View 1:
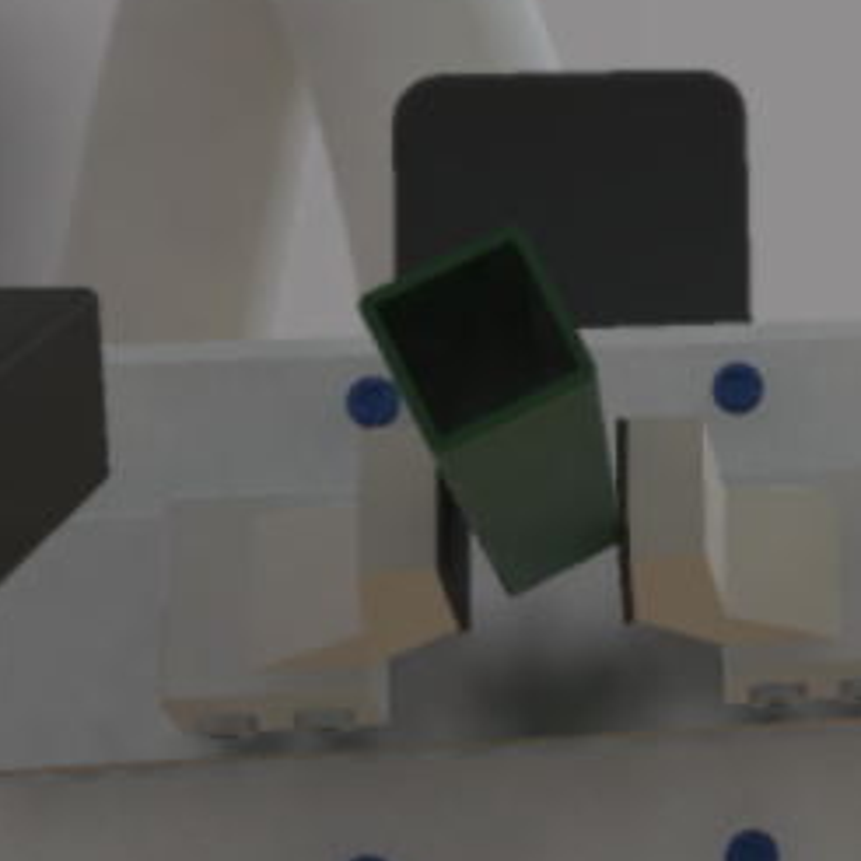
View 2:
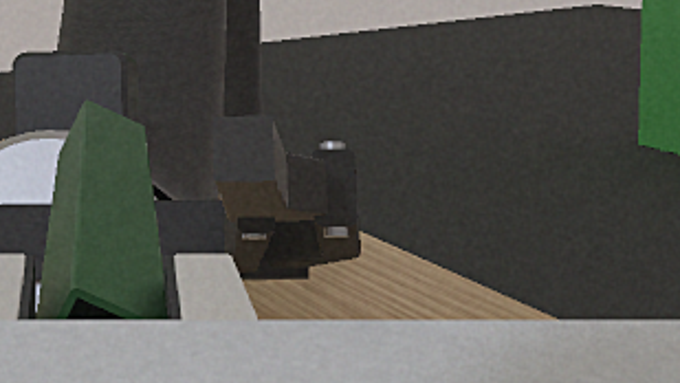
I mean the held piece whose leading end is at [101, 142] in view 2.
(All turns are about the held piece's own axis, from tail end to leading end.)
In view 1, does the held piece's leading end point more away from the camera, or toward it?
Toward
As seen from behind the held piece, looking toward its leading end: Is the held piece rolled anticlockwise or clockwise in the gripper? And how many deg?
Clockwise, 25°
